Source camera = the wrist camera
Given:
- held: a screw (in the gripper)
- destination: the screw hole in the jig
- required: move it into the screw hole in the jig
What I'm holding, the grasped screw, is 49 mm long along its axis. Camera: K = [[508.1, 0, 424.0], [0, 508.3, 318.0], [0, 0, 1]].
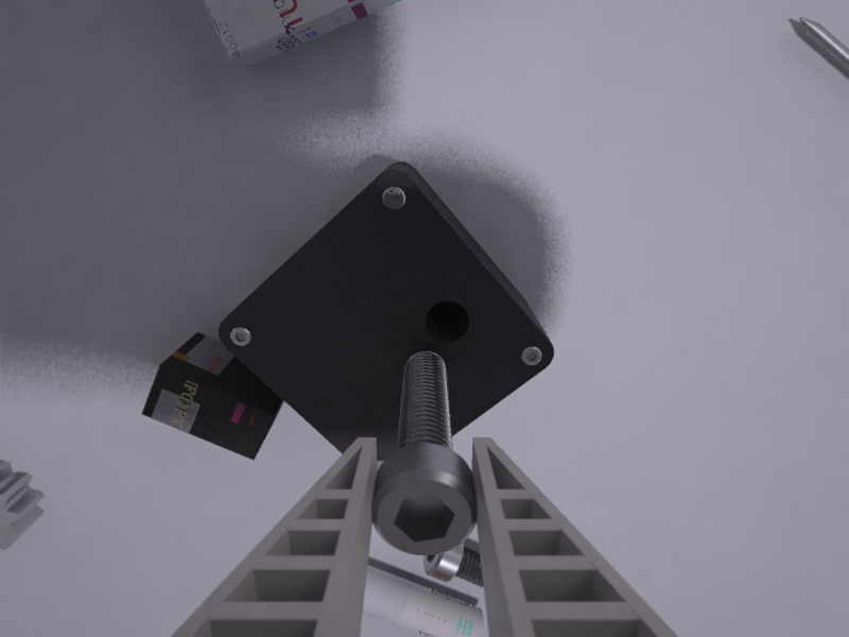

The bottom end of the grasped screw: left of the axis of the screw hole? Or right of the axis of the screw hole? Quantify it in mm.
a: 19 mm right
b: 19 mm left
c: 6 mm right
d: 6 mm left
d
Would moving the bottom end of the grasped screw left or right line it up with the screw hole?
right
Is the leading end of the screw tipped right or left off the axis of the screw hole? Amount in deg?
0 deg
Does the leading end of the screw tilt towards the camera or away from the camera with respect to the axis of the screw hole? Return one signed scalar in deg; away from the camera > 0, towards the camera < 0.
0
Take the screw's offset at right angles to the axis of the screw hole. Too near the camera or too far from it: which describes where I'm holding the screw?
Too far from it.
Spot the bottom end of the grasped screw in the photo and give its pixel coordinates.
(425, 369)
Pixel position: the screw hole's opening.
(447, 322)
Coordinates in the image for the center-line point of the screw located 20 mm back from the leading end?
(425, 413)
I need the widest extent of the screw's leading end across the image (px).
41
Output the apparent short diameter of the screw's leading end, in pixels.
37
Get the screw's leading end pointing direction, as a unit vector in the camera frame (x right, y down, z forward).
[0.01, -0.34, 0.94]
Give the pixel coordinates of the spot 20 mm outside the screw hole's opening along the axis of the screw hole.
(451, 358)
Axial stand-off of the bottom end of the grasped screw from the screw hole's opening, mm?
2 mm
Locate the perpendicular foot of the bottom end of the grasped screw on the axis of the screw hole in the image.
(447, 325)
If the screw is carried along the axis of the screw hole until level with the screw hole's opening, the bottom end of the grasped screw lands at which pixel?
(425, 365)
